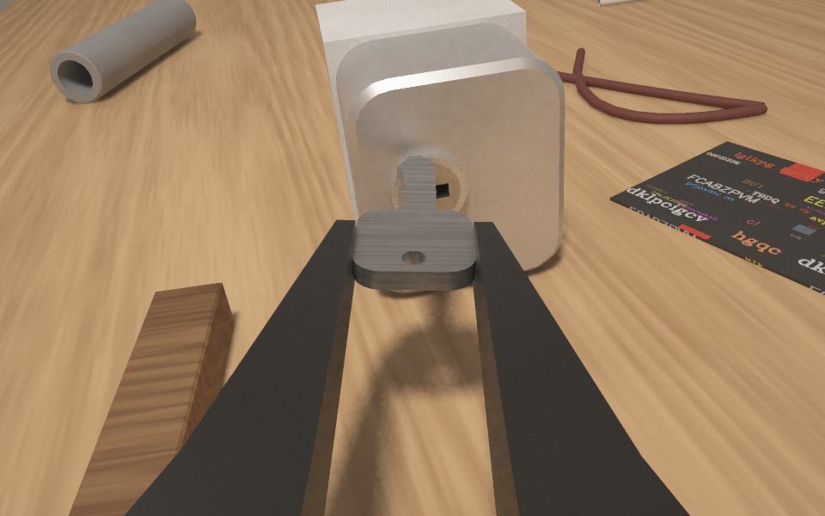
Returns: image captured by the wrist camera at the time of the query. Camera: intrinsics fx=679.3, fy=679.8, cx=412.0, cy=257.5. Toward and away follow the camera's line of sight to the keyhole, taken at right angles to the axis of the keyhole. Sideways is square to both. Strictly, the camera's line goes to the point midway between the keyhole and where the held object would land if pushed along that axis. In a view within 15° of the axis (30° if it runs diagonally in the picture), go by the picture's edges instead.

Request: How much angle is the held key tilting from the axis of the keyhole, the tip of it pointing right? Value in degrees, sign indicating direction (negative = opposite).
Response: +10
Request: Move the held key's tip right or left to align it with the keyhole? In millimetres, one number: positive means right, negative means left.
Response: +0.2
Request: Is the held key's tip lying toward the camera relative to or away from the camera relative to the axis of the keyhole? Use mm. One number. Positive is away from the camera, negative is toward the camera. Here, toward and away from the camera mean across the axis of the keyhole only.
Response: -9.3
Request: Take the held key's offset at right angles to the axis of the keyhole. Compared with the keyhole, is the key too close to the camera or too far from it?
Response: Too close
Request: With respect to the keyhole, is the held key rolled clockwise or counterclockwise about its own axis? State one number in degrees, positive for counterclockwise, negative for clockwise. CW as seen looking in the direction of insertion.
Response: -7
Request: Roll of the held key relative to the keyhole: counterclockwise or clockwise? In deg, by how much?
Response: Clockwise, 7°
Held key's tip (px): [415, 161]
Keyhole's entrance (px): [429, 193]
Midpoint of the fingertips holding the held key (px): [414, 240]
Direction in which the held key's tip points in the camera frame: [0.01, -0.54, 0.84]
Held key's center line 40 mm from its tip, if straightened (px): [456, 260]
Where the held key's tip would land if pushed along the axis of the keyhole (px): [413, 158]
